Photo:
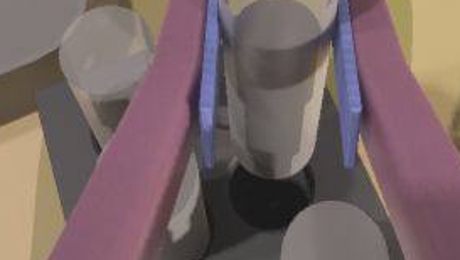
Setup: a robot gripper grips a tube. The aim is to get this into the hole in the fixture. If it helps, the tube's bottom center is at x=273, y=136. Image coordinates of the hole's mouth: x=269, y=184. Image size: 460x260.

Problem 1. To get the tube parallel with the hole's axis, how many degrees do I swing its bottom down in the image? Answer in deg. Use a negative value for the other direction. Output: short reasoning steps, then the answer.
Bottom at x=273, y=136
50 mm back along its center line: x=276, y=54
If it were straight, that would be at x=279, y=63
The difference has a component of 8.6 px up in the image
At about 4.6 px/mm, that's 8.6 / 4.6 = 1.9 mm
Its tail end leans asin(1.9 / 50) = 2° that way, so its bottom points down in the image
Final answer: -2
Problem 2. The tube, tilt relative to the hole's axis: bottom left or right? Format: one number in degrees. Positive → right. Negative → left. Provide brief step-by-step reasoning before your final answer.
Bottom at x=273, y=136
50 mm back along its center line: x=276, y=54
If it were straight, that would be at x=279, y=63
The difference has a component of 3.6 px left
At about 4.79 px/mm, that's 3.6 / 4.79 = 0.8 mm
Its tail end leans asin(0.8 / 50) = 1° that way, so its bottom points right
Final answer: 1
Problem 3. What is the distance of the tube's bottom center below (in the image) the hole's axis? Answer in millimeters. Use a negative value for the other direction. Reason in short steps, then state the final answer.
Bottom at x=273, y=136, hole at x=269, y=184
Gap along the axis ≈ 26.4 mm
Pushed straight in, it lands at x=270, y=164
Its miss has a component of 19.8 px up in the image
Scale that way ≈ 3.68 px/mm
Offset = 19.8 / 3.68 = 5.4 mm
Final answer: -5.4
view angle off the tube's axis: 19°
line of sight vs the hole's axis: 14°
